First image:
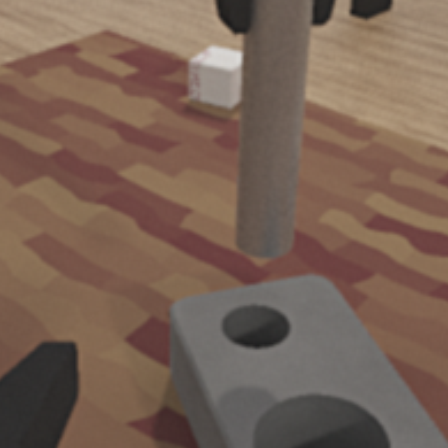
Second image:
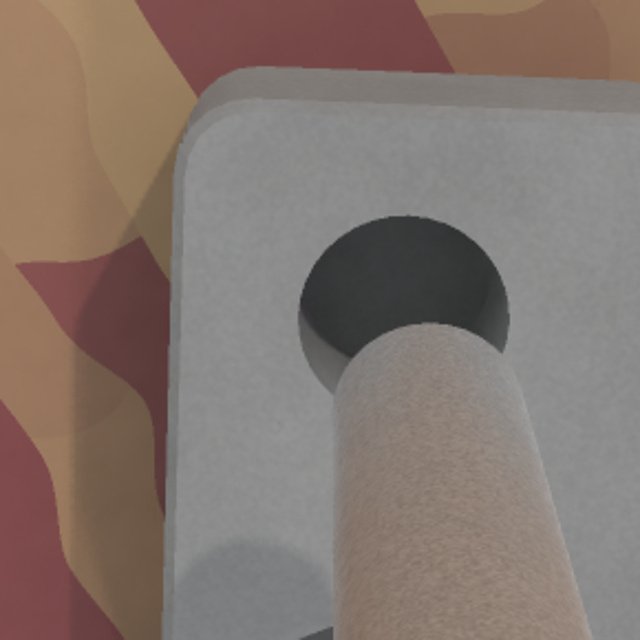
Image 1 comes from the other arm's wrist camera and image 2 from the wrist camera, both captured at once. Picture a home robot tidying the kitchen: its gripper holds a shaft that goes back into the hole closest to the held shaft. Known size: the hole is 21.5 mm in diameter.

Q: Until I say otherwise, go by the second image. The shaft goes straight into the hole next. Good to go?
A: Yes. It's lined up and straight, so guide it straight in.
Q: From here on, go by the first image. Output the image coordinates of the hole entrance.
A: x=256, y=326
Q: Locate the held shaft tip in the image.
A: x=264, y=241
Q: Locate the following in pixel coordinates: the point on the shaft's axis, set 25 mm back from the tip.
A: x=268, y=166
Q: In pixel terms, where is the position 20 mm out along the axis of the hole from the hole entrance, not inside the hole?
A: x=258, y=273
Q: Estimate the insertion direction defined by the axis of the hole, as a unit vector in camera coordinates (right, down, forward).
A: [-0.03, 0.85, 0.53]
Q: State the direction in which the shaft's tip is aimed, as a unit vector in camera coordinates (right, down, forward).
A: [-0.04, 0.83, 0.56]
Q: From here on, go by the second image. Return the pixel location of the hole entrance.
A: x=403, y=319
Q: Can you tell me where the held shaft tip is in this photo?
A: x=428, y=416
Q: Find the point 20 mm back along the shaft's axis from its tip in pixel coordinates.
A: x=439, y=495
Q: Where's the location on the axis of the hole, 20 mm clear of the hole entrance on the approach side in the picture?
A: x=412, y=370
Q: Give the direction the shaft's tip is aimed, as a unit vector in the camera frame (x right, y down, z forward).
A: [0.01, -0.28, 0.96]
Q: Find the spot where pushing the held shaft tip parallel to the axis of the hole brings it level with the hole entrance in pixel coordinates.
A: x=411, y=329
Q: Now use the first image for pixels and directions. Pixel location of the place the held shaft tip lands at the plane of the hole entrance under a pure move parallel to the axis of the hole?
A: x=259, y=327
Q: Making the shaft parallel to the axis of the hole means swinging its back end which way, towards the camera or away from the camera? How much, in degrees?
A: 2° away
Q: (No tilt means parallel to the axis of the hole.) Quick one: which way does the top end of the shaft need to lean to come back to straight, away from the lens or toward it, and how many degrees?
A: Away from the lens, 2°
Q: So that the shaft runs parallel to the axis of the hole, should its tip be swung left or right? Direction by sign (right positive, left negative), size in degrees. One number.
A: 0
